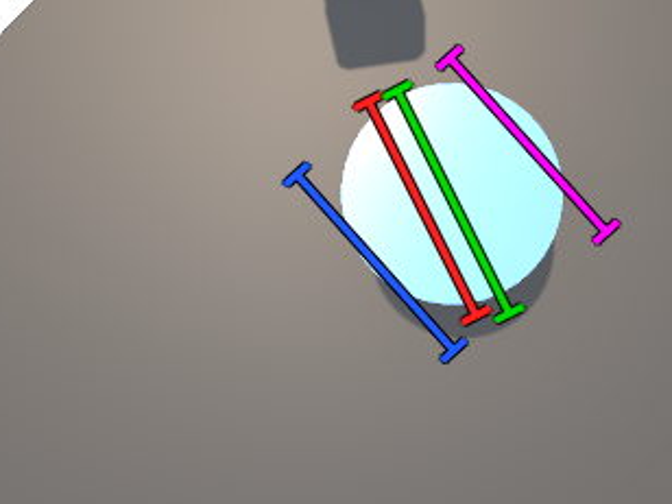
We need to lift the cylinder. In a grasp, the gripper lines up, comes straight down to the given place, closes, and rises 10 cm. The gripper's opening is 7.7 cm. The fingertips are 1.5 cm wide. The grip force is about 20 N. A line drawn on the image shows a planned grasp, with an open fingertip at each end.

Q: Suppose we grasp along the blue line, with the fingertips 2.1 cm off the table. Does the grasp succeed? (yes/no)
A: no
